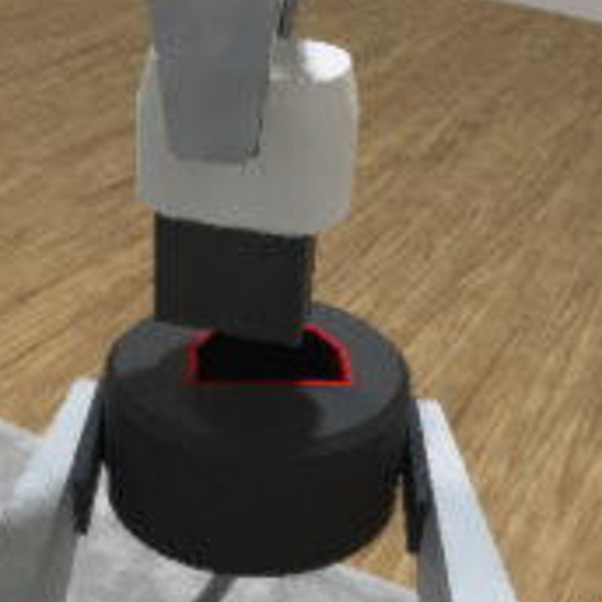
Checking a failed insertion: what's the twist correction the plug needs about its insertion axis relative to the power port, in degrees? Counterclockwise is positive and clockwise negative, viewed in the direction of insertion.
18°
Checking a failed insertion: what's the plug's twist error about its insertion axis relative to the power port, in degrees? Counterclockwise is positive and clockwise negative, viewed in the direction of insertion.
-18°
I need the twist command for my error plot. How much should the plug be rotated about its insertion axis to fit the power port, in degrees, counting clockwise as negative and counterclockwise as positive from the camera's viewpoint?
18°
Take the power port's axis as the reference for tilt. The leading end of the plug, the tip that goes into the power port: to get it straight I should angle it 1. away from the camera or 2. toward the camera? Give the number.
2
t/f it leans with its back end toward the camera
true
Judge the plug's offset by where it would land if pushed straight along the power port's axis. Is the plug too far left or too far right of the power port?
left
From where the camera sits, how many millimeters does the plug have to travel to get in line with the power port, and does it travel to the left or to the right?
3.9 mm, to the right
